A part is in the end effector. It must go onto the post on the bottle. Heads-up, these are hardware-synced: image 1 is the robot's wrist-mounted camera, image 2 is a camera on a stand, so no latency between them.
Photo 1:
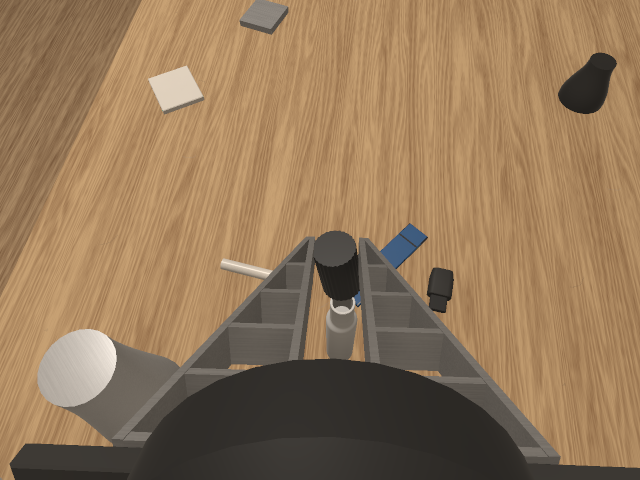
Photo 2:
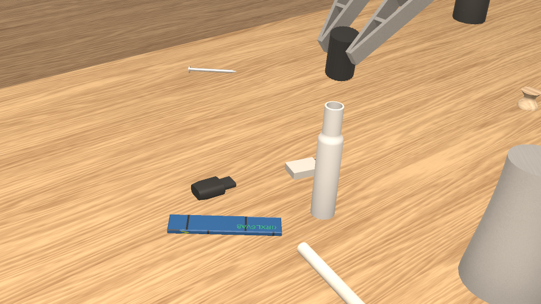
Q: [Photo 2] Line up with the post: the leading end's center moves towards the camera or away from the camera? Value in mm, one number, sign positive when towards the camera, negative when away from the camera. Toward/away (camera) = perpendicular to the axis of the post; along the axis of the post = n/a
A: -0.5
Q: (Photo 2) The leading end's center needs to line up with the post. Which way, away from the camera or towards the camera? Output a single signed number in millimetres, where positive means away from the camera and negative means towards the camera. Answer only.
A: 0.5
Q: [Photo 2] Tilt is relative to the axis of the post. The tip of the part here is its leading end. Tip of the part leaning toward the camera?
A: No
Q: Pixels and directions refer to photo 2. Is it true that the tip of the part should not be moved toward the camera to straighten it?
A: No
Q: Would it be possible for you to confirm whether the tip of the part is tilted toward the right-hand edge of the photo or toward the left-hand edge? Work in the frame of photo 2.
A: It is tilted toward the left-hand edge.
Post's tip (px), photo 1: (342, 302)
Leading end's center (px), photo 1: (342, 283)
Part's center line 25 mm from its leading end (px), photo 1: (334, 252)
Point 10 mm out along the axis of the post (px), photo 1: (343, 294)
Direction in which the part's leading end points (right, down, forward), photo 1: [0.16, 0.59, 0.79]
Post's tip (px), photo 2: (334, 105)
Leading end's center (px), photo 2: (339, 72)
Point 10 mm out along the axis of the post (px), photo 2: (336, 91)
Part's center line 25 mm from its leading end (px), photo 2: (344, 38)
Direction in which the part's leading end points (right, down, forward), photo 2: [-0.07, 0.74, 0.66]
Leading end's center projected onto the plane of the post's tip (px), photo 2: (335, 106)
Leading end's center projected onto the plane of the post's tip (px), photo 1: (341, 302)
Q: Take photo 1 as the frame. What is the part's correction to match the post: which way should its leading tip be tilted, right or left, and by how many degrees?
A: Left, 9 degrees
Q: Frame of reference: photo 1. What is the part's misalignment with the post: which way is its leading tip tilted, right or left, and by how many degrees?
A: Right, 9 degrees
